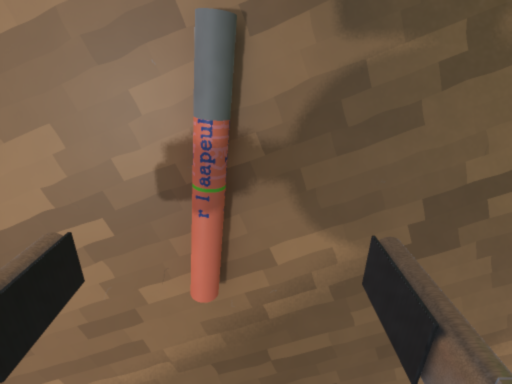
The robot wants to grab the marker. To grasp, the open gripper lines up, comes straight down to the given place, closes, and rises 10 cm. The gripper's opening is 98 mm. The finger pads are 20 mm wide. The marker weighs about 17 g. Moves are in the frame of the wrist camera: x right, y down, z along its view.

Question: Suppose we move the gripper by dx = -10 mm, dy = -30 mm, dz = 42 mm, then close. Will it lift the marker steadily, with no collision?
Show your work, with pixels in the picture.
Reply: Open fingertips: [112, 176] and [313, 179]
Their height above the table: 7 mm
Way in: clear.
The fingers overlap it by 9 mm from their tips.
Width at the pads: 16 mm
Once gripped, the pads press on it head-on.
Weight: about 17 g
Center of mass: [209, 179], 0 mm horizontally from the middle of where it's gripped
The pads can hold that.
Answer: Yes

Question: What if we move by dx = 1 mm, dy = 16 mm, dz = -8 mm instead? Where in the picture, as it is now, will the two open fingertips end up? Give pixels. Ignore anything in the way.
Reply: [66, 312] and [378, 315]
